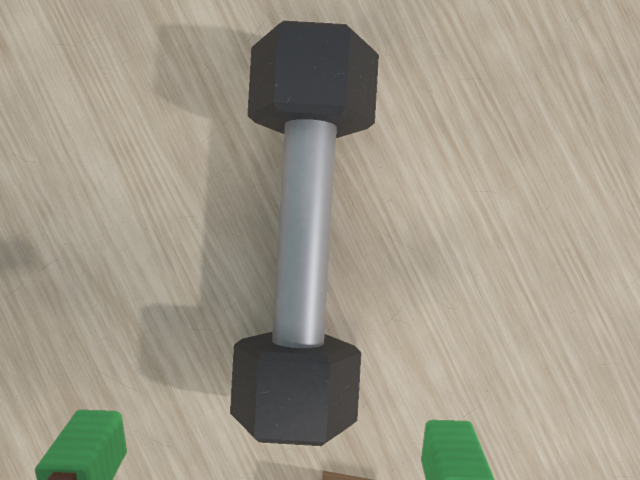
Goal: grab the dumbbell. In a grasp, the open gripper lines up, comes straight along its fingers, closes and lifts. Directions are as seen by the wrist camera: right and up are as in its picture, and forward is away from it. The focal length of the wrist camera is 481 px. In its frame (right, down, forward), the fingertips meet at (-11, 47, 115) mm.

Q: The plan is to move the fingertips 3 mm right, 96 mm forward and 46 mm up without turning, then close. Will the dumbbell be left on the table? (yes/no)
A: yes

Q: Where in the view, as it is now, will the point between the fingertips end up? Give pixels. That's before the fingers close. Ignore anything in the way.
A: (301, 242)

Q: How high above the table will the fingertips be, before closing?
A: 37 mm

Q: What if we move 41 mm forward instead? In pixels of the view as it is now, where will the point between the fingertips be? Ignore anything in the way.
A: (286, 384)

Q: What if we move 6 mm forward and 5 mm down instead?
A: (276, 445)

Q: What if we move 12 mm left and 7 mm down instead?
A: (222, 463)
